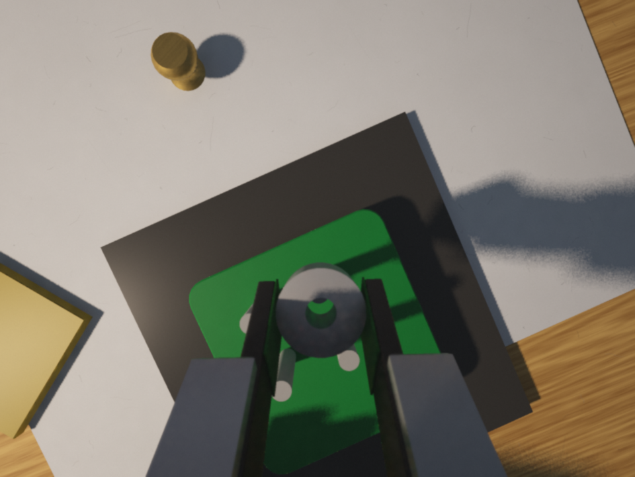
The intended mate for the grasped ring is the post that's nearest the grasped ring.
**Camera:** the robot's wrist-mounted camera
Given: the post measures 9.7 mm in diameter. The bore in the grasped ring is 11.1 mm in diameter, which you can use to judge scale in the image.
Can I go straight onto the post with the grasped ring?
Yes. It's lined up and straight, so guide it straight on.
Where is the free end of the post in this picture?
[318, 293]
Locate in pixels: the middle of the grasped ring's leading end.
[320, 300]
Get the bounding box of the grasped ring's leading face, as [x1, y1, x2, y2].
[281, 262, 358, 338]
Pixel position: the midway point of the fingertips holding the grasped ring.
[320, 299]
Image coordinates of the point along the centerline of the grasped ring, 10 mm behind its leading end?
[320, 307]
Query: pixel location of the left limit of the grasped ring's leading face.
[281, 300]
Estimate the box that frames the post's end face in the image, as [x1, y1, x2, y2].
[308, 282, 329, 303]
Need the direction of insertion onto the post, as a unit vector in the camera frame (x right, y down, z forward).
[-0.02, -0.03, 1.00]
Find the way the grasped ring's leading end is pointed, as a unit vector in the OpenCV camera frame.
[0.00, -0.03, 1.00]
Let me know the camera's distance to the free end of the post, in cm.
13.1 cm
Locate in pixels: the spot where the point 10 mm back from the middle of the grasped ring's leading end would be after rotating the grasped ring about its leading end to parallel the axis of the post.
[321, 307]
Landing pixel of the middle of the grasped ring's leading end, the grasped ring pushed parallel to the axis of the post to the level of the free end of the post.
[319, 294]
